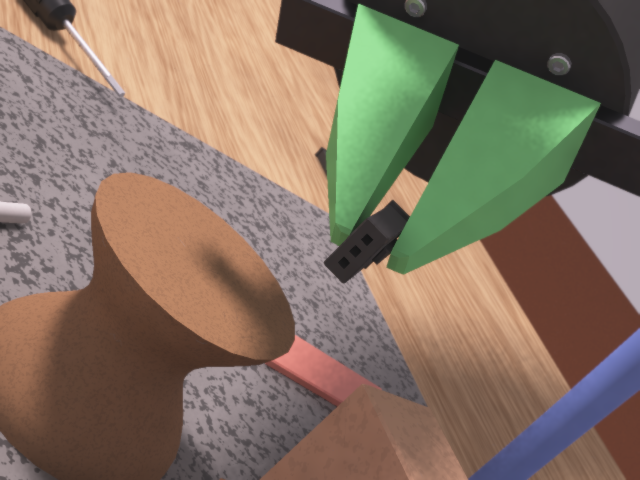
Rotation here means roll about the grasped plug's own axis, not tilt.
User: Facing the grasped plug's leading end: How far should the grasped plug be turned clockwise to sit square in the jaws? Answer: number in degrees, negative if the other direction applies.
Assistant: -21.9

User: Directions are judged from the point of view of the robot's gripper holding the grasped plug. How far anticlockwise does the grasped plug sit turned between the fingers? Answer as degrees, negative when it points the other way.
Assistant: 21.9
